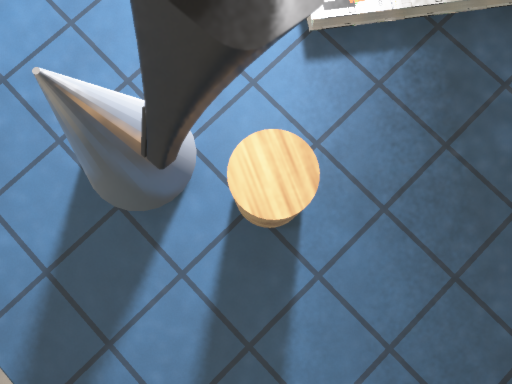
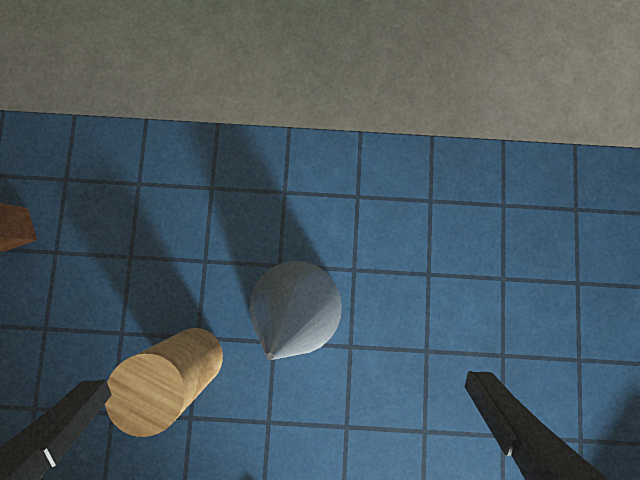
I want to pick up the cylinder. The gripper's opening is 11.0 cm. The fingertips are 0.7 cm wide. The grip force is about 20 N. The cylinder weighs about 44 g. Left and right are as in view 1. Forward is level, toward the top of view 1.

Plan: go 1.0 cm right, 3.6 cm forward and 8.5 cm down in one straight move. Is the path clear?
Yes
